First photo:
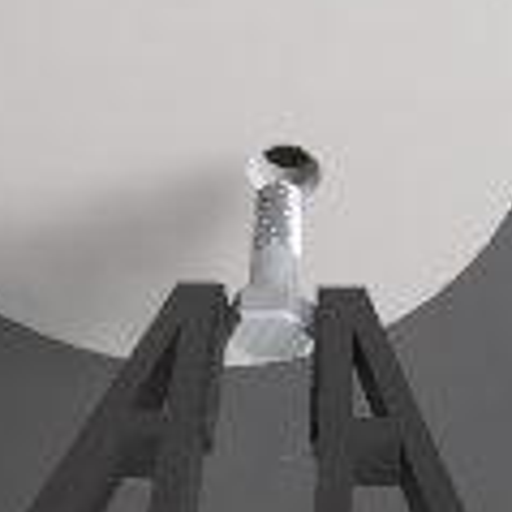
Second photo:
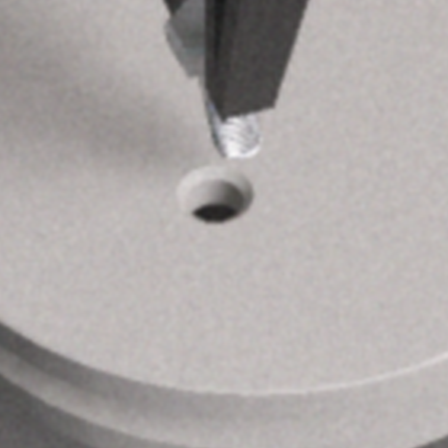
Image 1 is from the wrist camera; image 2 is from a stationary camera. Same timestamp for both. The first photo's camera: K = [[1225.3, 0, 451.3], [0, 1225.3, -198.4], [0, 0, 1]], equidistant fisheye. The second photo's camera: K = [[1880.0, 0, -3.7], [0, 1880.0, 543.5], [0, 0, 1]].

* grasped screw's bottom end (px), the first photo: x=279, y=195
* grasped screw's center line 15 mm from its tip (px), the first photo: x=272, y=291
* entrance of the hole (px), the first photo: x=284, y=173
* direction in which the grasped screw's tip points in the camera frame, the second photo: [0.26, 0.45, 0.86]
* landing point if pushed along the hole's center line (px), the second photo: x=236, y=188
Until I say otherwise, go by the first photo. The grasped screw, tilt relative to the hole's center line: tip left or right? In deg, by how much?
2 degrees left
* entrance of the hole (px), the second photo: x=215, y=194
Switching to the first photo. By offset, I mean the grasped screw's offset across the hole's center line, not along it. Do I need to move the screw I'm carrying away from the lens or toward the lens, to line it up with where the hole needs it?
I need to move it away from the lens.
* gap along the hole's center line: 8.5 mm
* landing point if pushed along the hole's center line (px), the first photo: x=283, y=156
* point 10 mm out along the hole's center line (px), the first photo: x=279, y=221
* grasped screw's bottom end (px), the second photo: x=238, y=142
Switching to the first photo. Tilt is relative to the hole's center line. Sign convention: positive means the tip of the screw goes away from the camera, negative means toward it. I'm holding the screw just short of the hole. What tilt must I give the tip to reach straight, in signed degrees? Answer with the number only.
10
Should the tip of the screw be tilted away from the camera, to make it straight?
Yes
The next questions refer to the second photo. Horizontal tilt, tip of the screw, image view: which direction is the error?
Right
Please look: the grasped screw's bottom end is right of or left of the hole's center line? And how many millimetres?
2.7 mm right
